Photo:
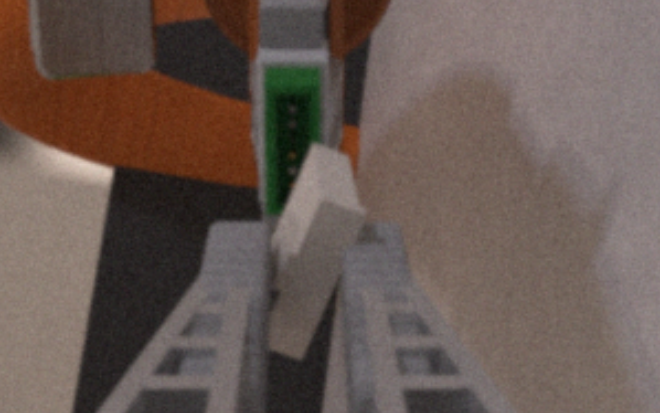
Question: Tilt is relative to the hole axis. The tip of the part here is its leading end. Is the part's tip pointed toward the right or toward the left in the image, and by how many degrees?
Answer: Toward the left, 2°

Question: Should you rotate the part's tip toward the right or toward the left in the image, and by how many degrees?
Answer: Toward the right, 2°

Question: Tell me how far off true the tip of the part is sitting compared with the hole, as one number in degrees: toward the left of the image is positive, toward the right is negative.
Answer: 2°

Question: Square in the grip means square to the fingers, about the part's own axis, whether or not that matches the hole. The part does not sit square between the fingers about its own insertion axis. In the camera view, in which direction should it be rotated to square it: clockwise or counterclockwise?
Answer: Counterclockwise

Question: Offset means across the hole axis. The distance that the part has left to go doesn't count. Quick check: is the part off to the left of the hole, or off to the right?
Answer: It's off to the right.

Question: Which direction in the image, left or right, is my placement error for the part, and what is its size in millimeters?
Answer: Right, 2 mm

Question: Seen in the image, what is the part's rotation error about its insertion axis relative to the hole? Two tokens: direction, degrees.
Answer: clockwise 22

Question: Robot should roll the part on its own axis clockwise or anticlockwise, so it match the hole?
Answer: anticlockwise
